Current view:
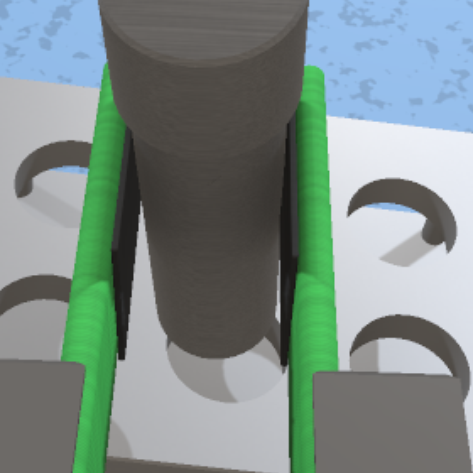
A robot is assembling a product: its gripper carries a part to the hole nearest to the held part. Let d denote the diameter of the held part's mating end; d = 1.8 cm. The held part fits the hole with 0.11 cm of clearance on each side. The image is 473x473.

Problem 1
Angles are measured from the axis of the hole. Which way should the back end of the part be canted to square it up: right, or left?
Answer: It should be canted right.

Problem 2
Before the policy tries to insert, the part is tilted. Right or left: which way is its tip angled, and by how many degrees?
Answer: Right, 5 degrees

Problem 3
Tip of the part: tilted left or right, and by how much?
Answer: Right by 5°

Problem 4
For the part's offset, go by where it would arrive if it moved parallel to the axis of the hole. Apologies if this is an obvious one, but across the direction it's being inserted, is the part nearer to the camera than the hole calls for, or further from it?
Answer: nearer

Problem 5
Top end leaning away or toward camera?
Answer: toward

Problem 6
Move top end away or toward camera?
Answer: away

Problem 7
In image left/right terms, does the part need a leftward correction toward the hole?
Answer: No
